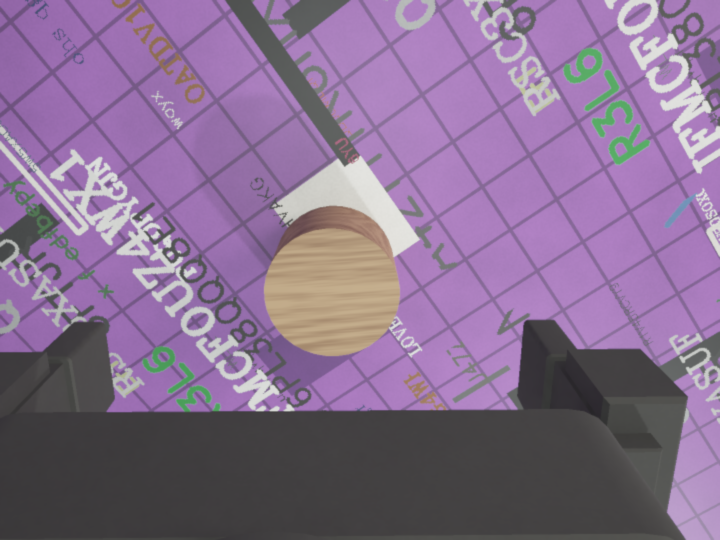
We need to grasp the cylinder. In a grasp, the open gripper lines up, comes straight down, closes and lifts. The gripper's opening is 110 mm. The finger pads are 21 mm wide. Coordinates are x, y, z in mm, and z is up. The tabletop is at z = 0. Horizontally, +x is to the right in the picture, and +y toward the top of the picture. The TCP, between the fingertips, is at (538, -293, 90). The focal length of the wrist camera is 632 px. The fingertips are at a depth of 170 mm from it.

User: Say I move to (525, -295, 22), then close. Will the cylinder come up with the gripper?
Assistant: Yes

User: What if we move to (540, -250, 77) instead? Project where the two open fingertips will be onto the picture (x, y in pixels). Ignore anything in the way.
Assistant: (117, 192) and (528, 191)

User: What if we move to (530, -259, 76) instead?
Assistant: (83, 226) and (487, 225)

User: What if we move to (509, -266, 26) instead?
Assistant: (83, 209) and (397, 208)

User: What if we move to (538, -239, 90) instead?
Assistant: (83, 156) and (537, 155)
